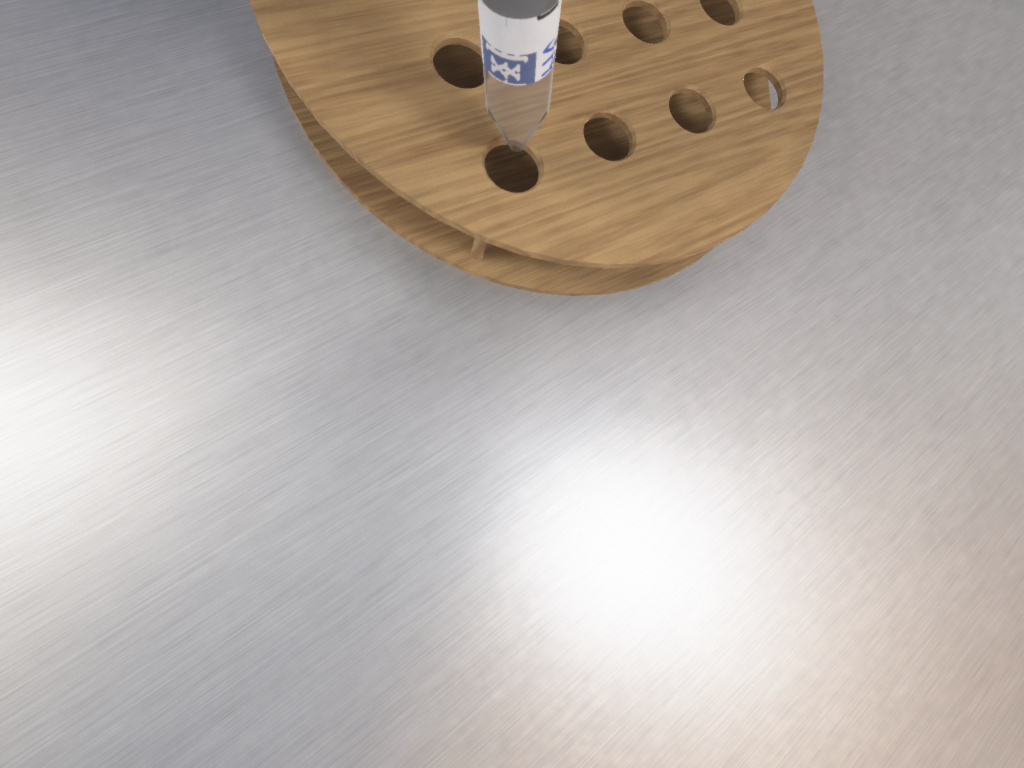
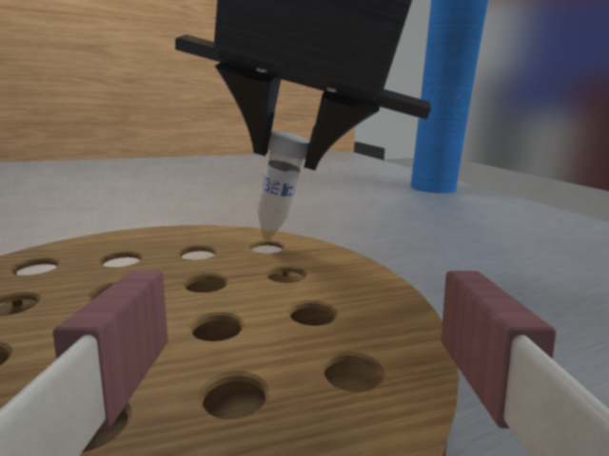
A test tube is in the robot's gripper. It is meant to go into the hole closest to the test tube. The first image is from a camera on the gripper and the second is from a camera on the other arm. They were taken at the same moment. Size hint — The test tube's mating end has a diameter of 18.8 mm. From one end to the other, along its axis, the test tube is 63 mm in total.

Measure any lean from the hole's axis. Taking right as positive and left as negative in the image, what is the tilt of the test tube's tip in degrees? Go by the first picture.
12°
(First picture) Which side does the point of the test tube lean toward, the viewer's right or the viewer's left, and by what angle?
The viewer's right, 12°
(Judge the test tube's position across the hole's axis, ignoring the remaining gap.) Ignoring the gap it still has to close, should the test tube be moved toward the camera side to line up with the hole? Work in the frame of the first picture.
Yes
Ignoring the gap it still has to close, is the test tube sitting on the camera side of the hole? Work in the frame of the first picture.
No
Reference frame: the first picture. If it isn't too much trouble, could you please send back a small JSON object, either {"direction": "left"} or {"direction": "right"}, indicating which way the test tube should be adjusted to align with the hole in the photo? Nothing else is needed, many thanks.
{"direction": "right"}
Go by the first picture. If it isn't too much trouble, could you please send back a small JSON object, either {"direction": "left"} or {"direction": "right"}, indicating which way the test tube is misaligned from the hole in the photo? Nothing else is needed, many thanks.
{"direction": "left"}
